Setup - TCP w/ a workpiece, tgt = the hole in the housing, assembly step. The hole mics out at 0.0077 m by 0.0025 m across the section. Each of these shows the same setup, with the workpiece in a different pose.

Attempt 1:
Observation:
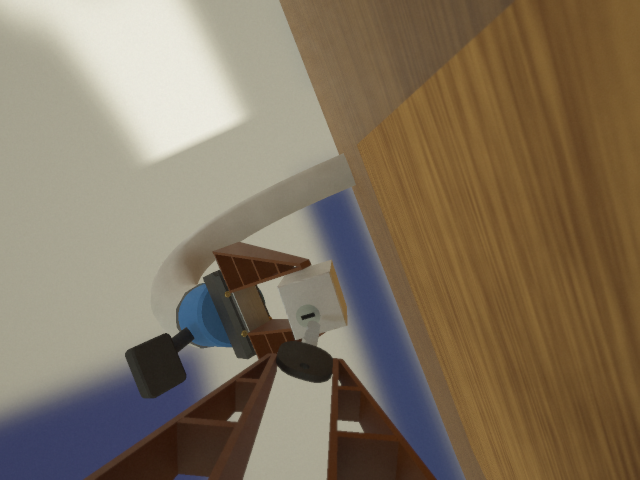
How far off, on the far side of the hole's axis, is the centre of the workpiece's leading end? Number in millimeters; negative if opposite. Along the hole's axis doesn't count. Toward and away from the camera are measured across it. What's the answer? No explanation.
+0.2
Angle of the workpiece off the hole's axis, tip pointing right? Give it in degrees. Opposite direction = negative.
0
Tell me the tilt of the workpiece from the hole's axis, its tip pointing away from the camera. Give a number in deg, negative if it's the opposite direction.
0

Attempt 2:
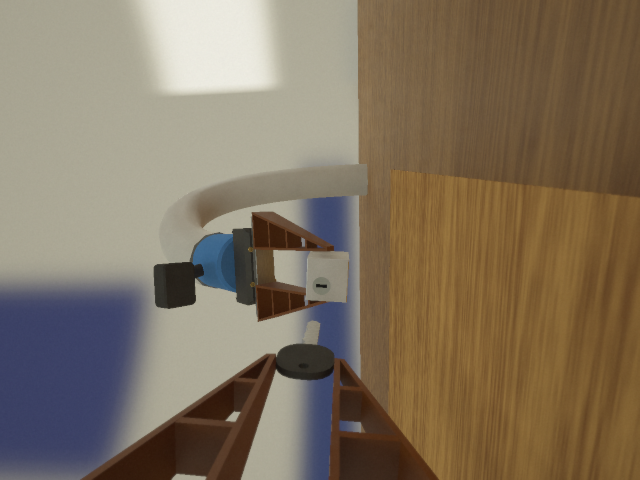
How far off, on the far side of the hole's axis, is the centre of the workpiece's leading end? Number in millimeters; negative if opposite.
0.0
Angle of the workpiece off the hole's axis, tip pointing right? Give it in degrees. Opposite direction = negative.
0
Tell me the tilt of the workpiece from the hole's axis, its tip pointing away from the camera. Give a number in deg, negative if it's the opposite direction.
0

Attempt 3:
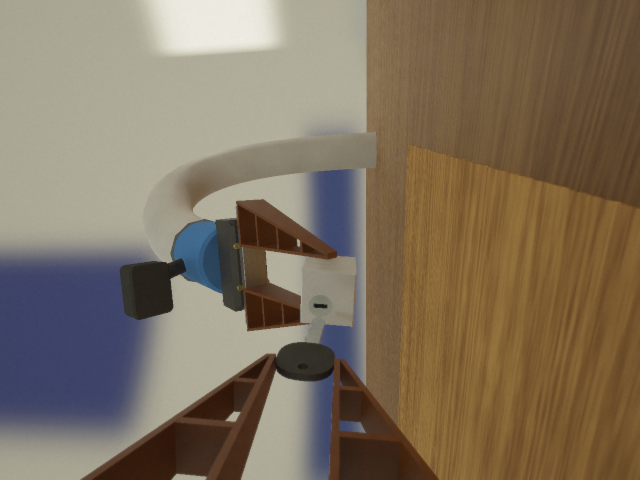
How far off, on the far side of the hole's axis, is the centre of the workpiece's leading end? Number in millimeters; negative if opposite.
+1.2
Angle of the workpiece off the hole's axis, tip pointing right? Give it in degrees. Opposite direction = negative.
+3
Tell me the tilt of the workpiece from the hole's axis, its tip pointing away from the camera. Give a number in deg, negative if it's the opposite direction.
+2

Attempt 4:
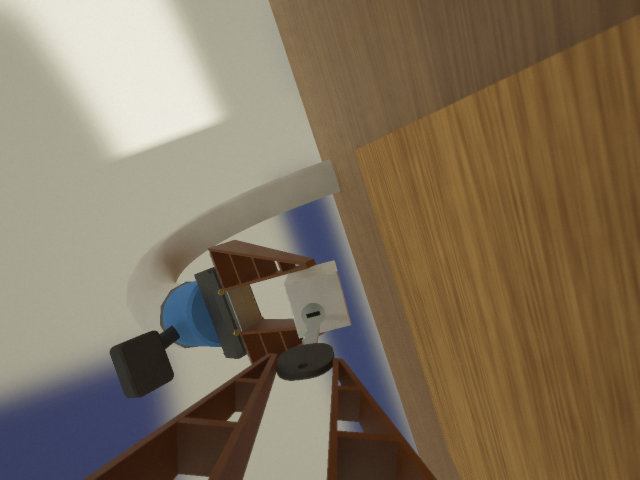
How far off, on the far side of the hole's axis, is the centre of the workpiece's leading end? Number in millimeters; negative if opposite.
+1.3
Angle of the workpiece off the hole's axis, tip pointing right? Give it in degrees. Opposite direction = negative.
+4
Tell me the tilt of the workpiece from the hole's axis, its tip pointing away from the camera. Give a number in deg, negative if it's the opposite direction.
-1

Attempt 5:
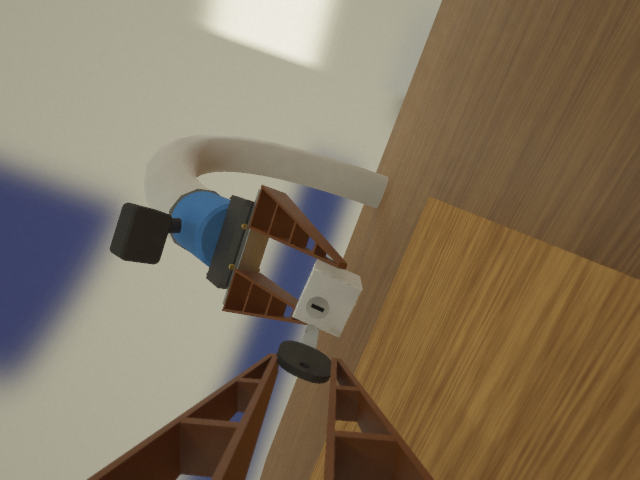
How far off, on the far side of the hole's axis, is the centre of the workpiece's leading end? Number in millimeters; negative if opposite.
+4.7
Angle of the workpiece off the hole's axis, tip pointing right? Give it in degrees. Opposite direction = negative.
0
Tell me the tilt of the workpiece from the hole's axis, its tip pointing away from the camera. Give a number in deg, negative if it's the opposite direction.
+3
